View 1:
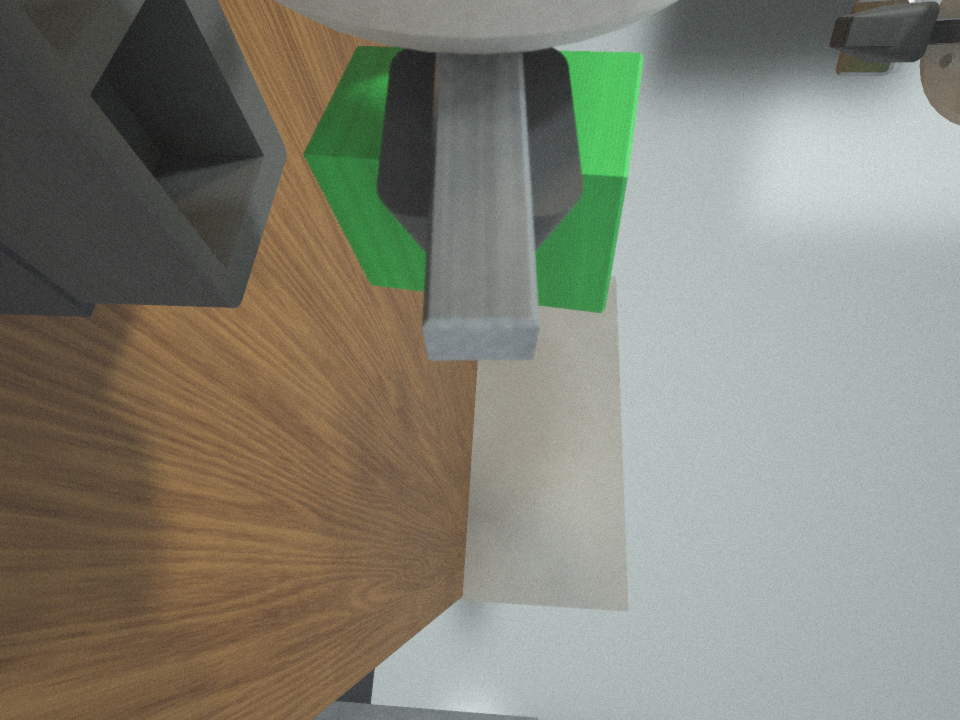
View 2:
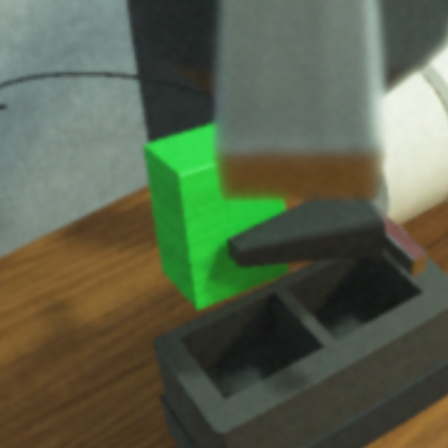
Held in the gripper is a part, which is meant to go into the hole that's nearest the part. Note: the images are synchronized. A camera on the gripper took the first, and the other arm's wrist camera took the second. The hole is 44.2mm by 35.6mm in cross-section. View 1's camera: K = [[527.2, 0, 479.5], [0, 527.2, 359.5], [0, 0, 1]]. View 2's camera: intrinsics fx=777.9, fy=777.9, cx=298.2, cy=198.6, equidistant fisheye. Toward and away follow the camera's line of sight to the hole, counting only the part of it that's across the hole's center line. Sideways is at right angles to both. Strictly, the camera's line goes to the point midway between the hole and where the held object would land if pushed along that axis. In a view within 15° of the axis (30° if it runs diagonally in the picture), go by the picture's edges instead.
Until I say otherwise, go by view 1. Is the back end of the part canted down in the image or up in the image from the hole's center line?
down
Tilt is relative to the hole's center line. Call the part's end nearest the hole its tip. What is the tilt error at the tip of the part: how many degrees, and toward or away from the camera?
10° away from the camera
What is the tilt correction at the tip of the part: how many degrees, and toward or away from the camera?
10° toward the camera
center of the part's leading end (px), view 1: [362, 176]
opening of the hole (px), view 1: [199, 133]
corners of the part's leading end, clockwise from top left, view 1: [354, 51], [401, 191], [368, 280], [302, 154]
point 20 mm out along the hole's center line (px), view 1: [294, 134]
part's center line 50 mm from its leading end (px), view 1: [615, 196]
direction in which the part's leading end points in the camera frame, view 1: [-0.97, -0.14, 0.20]
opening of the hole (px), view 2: [250, 342]
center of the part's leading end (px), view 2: [224, 273]
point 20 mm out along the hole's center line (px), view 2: [247, 307]
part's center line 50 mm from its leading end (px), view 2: [211, 147]
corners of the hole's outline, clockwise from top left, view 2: [178, 338], [274, 291], [325, 346], [224, 399]
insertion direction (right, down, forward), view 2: [0.02, 0.77, 0.63]
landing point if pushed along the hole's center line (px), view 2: [232, 336]
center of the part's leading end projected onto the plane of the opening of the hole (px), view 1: [199, 173]
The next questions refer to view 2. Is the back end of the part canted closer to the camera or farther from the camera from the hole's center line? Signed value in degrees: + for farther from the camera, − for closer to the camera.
10
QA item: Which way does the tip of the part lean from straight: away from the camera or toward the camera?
The tip leans 10° toward the camera.
